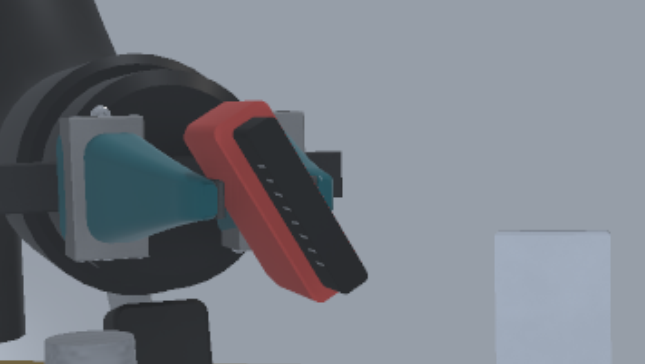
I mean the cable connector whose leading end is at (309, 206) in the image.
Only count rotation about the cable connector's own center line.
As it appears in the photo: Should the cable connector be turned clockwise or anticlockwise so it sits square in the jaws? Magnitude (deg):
30° clockwise

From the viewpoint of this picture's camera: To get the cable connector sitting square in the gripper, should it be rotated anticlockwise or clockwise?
clockwise

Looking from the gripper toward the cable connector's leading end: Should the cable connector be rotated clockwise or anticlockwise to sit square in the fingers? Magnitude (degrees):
30° anticlockwise

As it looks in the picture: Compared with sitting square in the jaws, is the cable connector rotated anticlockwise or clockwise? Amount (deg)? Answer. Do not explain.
30° anticlockwise
